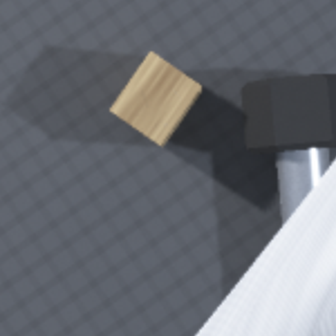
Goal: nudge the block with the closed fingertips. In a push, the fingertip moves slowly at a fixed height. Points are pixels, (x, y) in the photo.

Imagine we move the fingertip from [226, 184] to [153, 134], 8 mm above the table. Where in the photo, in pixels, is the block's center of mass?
[156, 100]

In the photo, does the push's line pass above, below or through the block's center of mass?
Below it

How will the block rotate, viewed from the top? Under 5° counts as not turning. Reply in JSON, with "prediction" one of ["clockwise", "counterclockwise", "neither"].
{"prediction": "clockwise"}
